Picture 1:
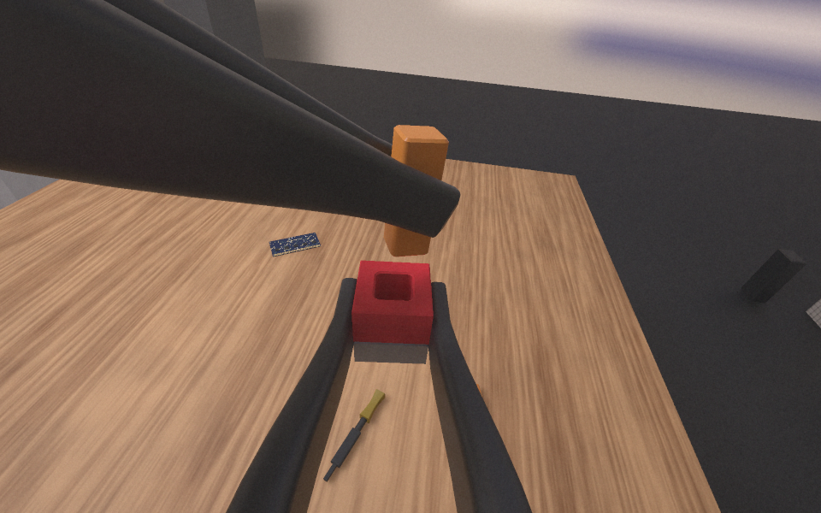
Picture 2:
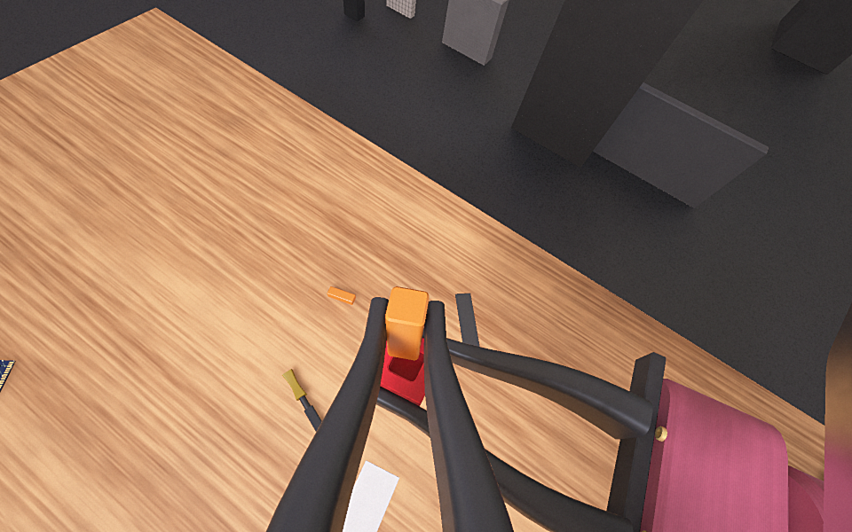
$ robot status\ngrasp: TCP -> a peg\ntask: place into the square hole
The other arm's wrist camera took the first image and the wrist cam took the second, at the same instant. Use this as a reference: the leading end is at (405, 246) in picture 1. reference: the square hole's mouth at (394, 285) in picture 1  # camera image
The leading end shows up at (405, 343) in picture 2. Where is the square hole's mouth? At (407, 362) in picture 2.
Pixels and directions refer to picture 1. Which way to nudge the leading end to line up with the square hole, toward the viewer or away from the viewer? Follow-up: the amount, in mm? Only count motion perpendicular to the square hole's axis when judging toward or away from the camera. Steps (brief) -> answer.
Picture 1: leading end at (405, 246), square hole at (394, 285)
Picture 2: leading end at (405, 343), square hole at (407, 362)
Let g be the gap along the axis, d the offset away from picture 1's camera, and s the offset to the right in picture 1
s ≈ 2.6 mm
In picture 1 it looks 11.2 mm out along the axis: 0.72 g + 0.69 d - 0.01 s = 11.2
In picture 2 it looks -2.3 mm across the axis (right is positive): -0.98 d + 0.22 s = -2.3
Solving: g = 12.8 mm, d = 2.9 mm
Answer: 2.9 mm toward
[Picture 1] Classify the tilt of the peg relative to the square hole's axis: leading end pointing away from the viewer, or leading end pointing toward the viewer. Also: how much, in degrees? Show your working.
Leading end at (405, 246)
30 mm back along its center line: (420, 140)
If it were straight, that would be at (412, 142)
The difference has a component of 3.1 px away from the viewer
At about 1.63 px/mm, that's 3.1 / 1.63 = 1.9 mm
Its tail end leans asin(1.9 / 30) = 4° that way, so its leading end points toward the viewer
Answer: 4° toward
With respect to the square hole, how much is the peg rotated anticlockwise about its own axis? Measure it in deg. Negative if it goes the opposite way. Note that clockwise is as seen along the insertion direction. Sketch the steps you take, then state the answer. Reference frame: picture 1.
Across its leading end, its midline runs from (388, 247) to (421, 245)
Matched to the square hole, that would run from (388, 244) to (422, 247)
So it's rolled about 16° anticlockwise
Answer: +16
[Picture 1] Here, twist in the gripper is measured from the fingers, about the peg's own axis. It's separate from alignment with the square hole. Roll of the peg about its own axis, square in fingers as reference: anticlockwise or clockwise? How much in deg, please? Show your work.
Across its leading end, its midline runs from (388, 247) to (421, 245)
Square in the fingers, that would run from (389, 248) to (420, 243)
So it's rolled about 7° clockwise
Answer: 7° clockwise
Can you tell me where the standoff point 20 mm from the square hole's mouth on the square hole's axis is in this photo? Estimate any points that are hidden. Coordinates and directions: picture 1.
(396, 230)
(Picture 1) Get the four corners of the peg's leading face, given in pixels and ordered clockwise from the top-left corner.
(385, 237), (416, 236), (426, 254), (393, 257)
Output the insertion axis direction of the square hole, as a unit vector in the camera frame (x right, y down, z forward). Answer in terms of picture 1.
[-0.06, 0.77, 0.63]
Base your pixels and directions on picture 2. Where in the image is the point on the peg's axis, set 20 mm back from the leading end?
(406, 321)
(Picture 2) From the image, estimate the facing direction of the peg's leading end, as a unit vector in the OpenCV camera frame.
[-0.07, 0.52, 0.85]
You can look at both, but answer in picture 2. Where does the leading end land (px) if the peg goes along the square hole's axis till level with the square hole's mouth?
(403, 352)
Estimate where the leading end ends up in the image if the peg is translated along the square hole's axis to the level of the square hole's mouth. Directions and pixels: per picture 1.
(403, 279)
